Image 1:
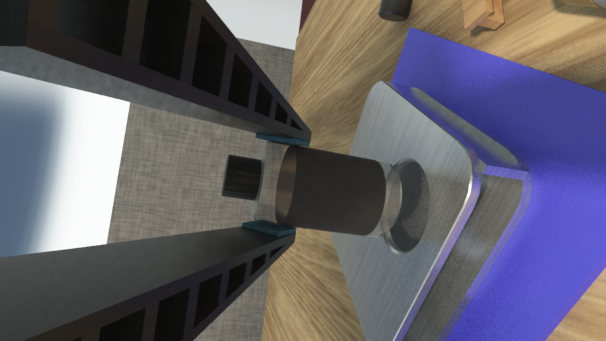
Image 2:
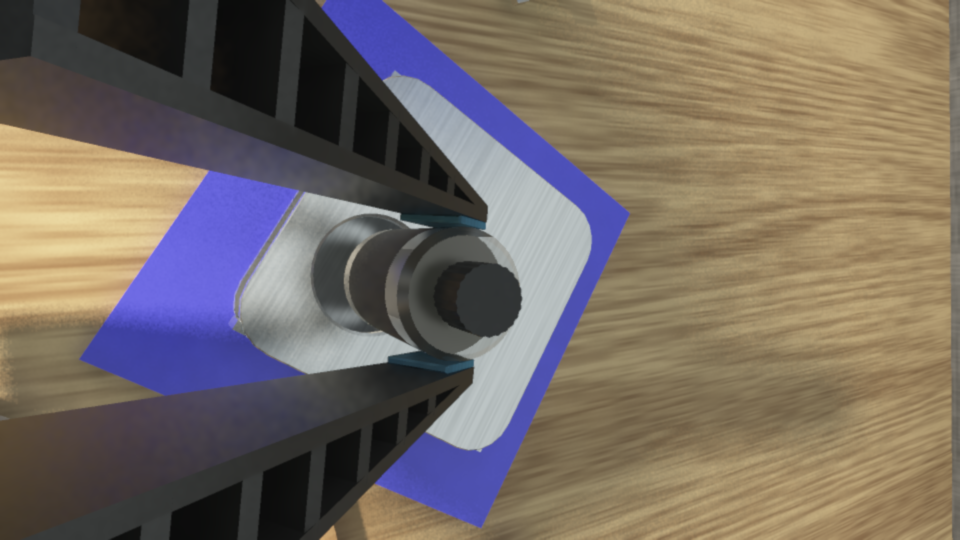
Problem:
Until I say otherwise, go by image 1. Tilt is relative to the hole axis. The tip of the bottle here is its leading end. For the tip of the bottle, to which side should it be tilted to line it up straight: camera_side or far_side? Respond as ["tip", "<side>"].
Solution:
["tip", "camera_side"]
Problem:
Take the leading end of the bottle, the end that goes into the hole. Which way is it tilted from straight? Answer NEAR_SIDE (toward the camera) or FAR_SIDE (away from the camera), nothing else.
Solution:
FAR_SIDE
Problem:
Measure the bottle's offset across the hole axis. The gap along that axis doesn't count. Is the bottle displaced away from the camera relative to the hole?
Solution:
Yes
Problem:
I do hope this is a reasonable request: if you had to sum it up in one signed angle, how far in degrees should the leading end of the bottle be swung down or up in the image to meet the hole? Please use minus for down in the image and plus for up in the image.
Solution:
+2°
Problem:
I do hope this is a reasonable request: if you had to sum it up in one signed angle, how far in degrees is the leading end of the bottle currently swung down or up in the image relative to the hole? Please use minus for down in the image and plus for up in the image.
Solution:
-2°
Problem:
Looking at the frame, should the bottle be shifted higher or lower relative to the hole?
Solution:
Lower
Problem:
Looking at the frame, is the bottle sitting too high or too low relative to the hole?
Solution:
Too high
